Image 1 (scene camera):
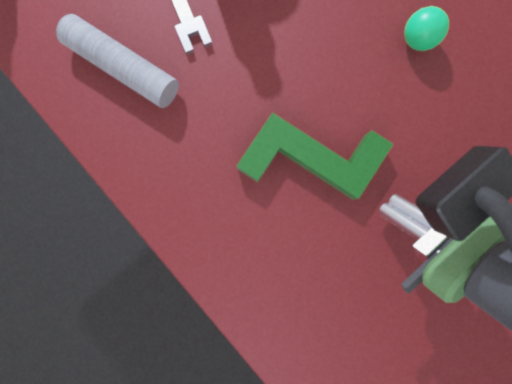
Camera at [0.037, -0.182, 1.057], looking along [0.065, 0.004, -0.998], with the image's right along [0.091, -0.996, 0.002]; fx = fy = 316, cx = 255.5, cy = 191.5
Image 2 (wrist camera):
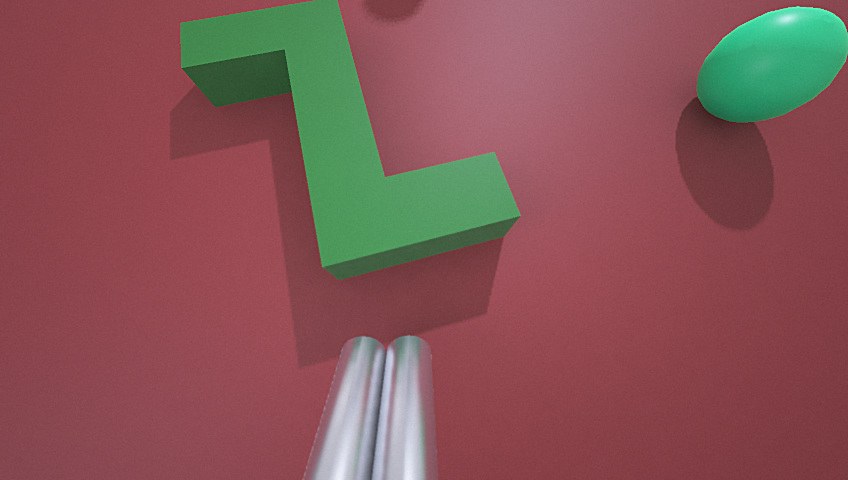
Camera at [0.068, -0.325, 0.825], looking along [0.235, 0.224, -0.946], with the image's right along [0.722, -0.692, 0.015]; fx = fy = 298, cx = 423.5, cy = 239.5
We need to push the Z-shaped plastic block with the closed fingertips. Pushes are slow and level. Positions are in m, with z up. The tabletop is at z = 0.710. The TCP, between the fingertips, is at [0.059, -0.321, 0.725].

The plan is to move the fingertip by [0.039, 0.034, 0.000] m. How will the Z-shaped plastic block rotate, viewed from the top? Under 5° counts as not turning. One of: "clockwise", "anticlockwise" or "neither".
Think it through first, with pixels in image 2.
The push goes from [387, 353] to [405, 204].
In image 2, it goes mostly up.
The center of mass is at [337, 126]. Projected to the push's height, it's at [335, 120].
The push's line passes right of the center of mass.
Pushing up, right of the center of mass, turns it counterclockwise.
Answer: anticlockwise
